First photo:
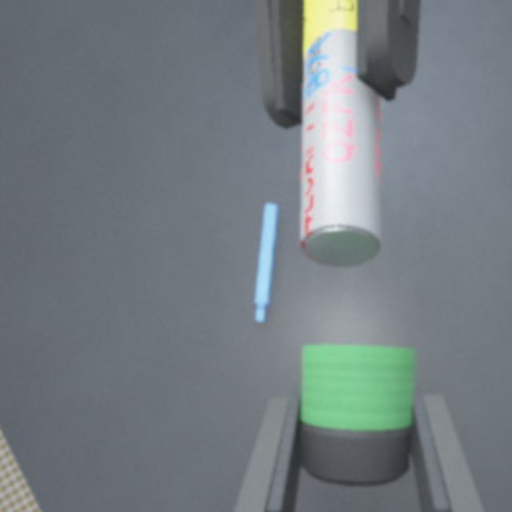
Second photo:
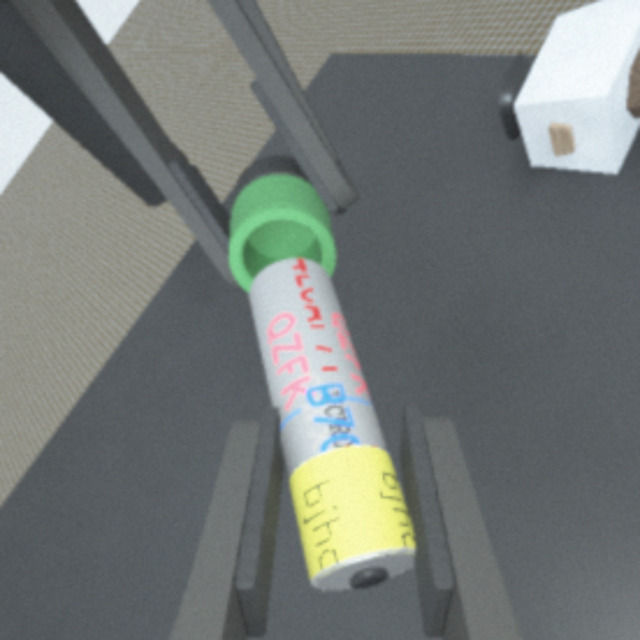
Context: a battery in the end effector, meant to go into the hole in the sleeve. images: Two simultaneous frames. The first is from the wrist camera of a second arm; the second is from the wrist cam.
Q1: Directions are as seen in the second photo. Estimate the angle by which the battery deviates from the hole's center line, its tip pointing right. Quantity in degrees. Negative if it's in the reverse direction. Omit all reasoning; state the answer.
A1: -8
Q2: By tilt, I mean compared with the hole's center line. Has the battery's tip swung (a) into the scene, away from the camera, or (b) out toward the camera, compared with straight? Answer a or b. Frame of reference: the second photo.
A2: b
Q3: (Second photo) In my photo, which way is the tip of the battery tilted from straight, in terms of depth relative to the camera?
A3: Toward the camera
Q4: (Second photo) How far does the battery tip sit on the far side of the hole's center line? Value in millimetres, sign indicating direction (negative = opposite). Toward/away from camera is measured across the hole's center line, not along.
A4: -5.1
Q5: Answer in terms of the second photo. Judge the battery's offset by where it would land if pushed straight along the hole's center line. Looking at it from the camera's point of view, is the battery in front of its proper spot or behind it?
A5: front
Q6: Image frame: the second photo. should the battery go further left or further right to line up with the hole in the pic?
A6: further left
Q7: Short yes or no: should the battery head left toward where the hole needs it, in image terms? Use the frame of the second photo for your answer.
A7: Yes
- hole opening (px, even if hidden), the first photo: [358, 348]
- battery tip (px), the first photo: [340, 249]
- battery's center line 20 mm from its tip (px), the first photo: [341, 147]
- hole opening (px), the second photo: [282, 259]
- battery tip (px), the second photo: [290, 290]
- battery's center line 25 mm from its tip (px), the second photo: [322, 408]
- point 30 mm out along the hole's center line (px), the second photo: [288, 363]
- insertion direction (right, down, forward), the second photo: [-0.08, -0.77, 0.63]
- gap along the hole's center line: 17.2 mm
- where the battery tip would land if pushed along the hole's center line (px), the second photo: [287, 236]
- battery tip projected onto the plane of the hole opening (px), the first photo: [337, 347]
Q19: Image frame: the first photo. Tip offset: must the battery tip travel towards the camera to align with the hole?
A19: no
